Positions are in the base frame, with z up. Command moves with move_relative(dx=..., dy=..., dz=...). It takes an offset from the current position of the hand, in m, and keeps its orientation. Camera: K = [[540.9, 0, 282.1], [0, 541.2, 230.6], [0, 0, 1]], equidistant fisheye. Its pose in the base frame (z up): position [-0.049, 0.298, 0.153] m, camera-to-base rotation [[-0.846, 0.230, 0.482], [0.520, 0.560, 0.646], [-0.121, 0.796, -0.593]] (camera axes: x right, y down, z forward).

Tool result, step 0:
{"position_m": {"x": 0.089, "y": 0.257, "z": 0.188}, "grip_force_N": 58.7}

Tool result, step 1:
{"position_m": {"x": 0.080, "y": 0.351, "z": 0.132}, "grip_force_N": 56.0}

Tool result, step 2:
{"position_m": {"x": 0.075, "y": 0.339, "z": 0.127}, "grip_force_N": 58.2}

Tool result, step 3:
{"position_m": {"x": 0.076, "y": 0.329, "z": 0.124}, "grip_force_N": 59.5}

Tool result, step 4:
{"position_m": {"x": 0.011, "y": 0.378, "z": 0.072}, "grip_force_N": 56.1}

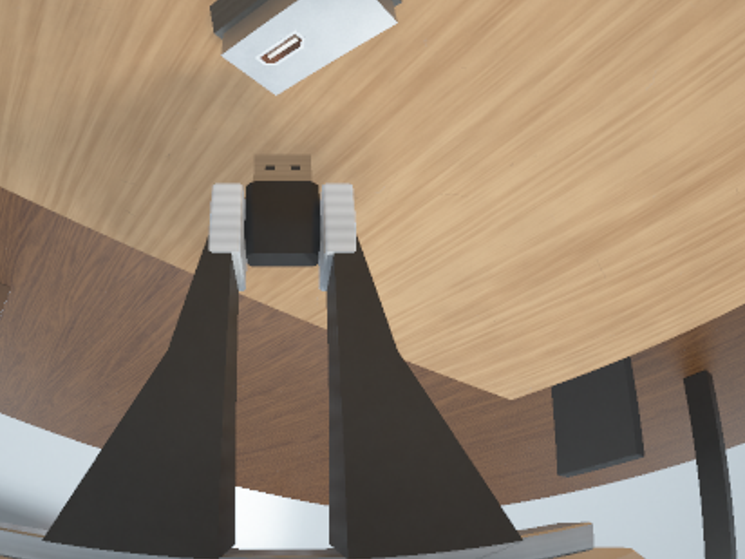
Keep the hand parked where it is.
move_relative(dx=0.000, dy=0.000, dz=0.000)
